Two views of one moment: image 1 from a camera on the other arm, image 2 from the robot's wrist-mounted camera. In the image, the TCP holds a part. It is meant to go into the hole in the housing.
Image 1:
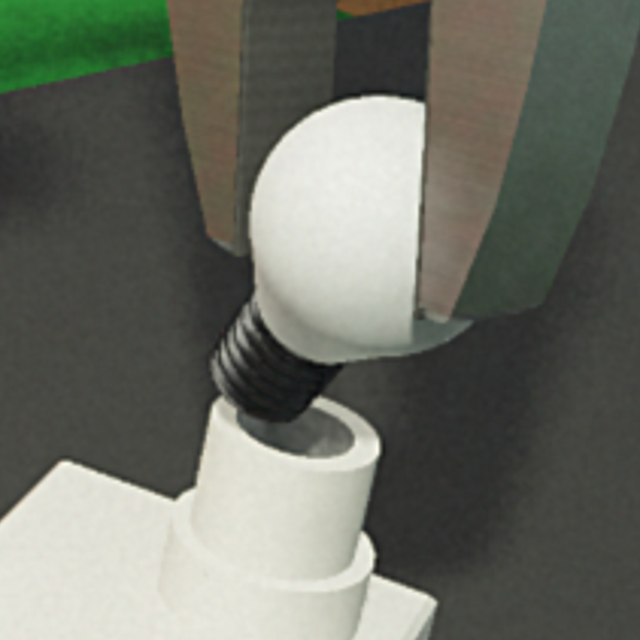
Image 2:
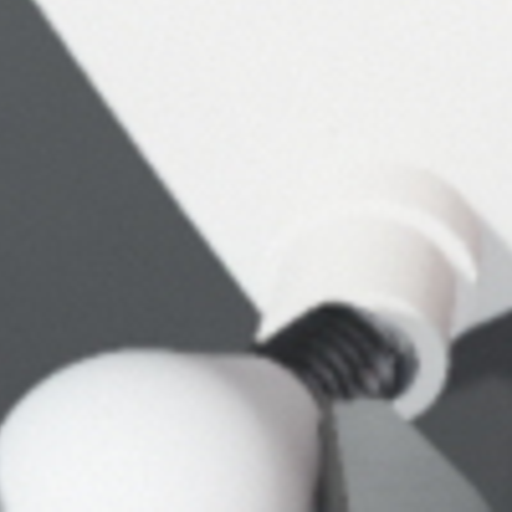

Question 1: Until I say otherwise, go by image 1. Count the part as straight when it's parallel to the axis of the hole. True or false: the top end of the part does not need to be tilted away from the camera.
False

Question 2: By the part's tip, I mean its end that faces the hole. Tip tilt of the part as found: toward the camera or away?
As found, the tip is tilted 22° away from the camera.
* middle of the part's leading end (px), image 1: [257, 378]
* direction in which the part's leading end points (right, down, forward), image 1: [-0.34, 0.66, 0.67]
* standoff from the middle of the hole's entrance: 6 mm
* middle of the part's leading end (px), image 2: [354, 352]
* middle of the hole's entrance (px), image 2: [350, 362]
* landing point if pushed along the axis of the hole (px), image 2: [362, 314]
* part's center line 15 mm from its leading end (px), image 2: [245, 432]

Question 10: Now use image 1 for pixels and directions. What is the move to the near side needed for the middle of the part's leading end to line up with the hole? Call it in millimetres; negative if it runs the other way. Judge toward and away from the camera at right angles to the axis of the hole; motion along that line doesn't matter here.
-3
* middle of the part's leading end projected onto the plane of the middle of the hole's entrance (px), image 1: [246, 431]

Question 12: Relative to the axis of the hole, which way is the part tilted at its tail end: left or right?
right

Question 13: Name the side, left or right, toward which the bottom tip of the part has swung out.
left
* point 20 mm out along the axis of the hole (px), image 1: [332, 256]
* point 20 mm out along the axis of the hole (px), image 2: [318, 497]
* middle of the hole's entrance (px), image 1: [295, 428]
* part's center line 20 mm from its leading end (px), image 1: [347, 266]

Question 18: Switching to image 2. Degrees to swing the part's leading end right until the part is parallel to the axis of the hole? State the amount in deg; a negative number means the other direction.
-29
